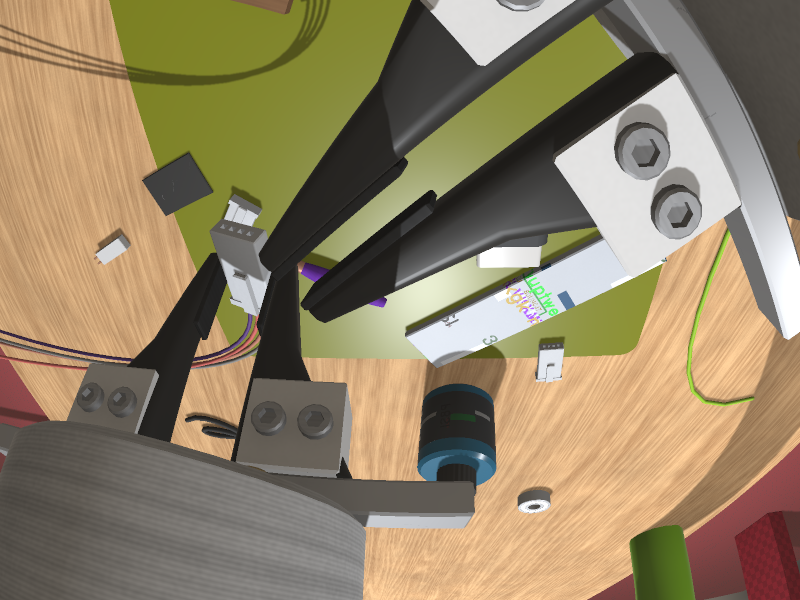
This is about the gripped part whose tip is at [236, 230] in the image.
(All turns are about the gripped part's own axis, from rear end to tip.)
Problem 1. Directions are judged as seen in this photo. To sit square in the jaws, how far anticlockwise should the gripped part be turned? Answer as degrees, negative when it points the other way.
20
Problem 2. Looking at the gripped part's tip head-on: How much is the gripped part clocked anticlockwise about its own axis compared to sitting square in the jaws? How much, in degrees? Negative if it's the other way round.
-20
